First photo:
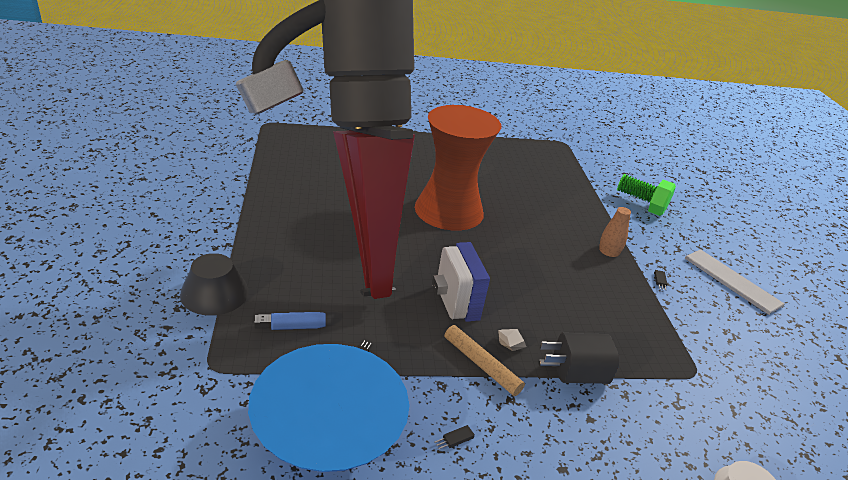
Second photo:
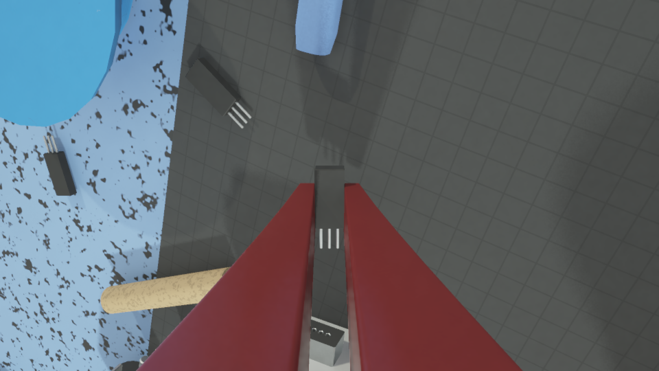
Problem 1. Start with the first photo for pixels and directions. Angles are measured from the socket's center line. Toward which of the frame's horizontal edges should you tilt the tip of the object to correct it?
Toward the bottom edge

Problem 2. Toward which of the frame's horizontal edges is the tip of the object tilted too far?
Toward the top edge

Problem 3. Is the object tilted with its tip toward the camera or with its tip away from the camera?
It's tilted 4.4° with its tip away from the camera.
